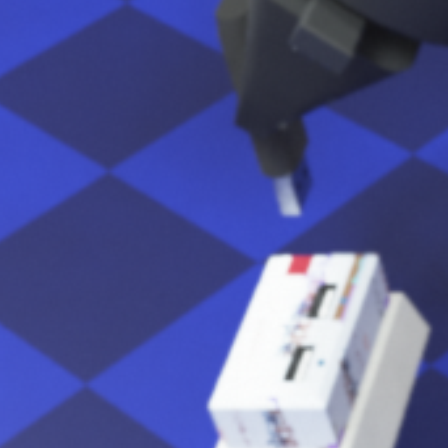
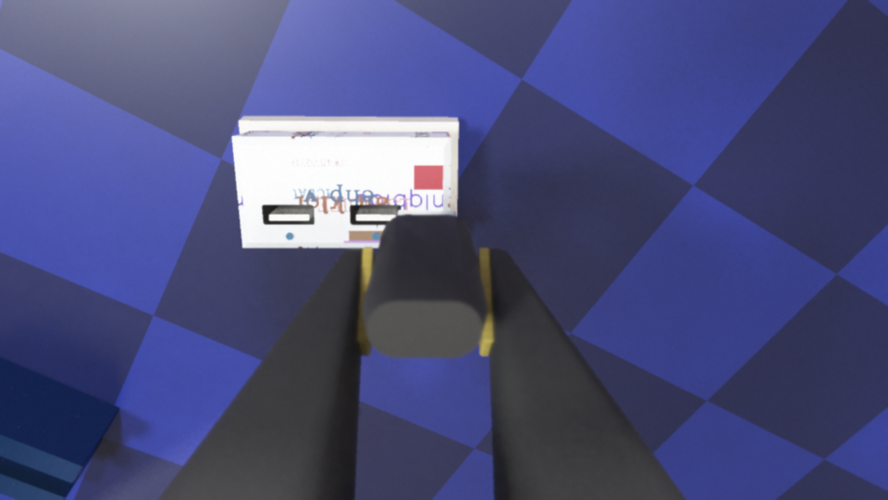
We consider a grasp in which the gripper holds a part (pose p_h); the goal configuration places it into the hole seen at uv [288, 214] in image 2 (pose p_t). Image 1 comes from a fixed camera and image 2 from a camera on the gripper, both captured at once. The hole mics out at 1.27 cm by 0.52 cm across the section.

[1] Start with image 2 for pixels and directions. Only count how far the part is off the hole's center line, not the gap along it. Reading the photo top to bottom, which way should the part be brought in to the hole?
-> Toward the bottom

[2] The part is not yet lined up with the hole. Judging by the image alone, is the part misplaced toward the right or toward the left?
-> Toward the right

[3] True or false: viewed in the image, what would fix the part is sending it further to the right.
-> False
